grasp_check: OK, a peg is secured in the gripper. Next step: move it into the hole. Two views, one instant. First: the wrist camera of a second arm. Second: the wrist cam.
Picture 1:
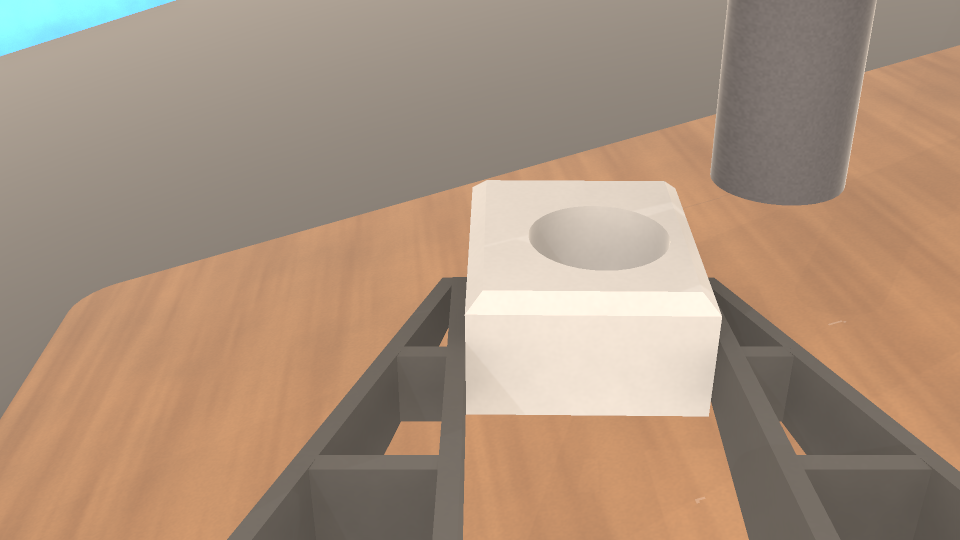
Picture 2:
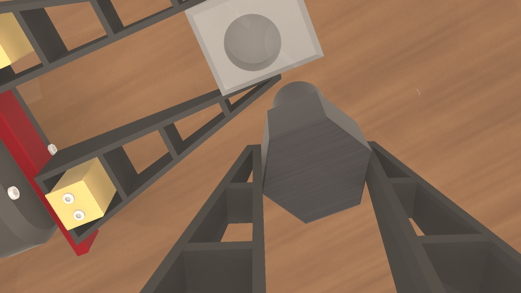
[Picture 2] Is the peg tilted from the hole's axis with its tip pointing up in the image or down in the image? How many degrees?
Down, 1°

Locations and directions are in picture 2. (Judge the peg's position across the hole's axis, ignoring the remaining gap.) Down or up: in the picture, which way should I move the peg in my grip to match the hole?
up

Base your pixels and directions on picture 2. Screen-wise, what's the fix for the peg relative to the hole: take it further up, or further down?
Take it further up on the screen.

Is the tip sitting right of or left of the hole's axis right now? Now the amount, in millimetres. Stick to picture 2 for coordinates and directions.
Right, 16.5 mm

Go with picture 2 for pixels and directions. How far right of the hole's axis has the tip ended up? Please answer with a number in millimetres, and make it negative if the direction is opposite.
16.5

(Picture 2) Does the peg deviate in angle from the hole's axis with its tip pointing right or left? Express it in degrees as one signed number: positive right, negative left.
0

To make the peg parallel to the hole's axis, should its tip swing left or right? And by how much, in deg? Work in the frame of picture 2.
0°
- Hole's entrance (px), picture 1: (598, 236)
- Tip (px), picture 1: (776, 178)
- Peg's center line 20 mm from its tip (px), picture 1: (794, 43)
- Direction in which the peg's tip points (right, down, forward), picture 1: [0.01, 0.88, 0.47]
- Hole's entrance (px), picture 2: (252, 43)
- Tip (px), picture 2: (298, 107)
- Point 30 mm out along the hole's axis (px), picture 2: (251, 63)
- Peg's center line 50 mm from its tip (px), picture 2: (313, 162)
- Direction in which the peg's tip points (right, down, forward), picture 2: [-0.02, -0.36, 0.93]
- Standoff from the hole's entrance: 6.1 mm
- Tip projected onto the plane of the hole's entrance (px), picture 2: (297, 101)
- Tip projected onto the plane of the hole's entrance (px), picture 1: (770, 215)

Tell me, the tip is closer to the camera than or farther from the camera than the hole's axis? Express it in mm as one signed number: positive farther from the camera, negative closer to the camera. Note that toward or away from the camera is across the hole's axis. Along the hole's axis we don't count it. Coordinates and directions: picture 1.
12.4

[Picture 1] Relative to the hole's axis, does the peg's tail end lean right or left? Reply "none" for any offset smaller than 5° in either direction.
none
